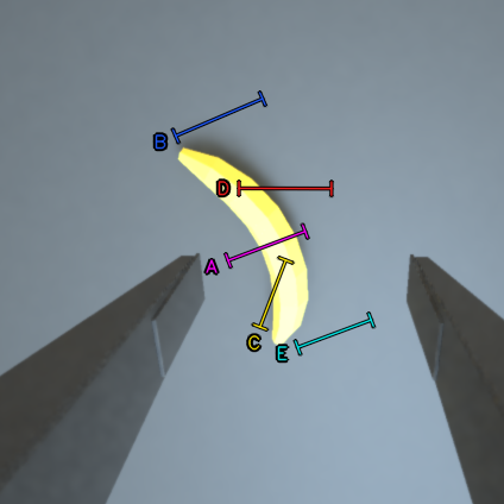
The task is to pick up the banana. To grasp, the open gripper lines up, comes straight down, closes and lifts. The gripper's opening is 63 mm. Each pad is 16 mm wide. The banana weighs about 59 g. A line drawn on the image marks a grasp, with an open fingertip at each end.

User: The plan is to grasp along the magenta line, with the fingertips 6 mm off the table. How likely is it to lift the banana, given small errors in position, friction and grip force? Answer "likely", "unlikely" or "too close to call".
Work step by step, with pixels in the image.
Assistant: Open fingertips: (228, 260) and (305, 231)
Way in: clear.
The fingers overlap it by 17 mm from their tips.
Width at the pads: 27 mm
Once gripped, the pads press on it head-on.
Weight: about 59 g
Center of mass: (267, 246), 9 mm horizontally from the middle of where it's gripped
The pads can hold that.
Answer: likely
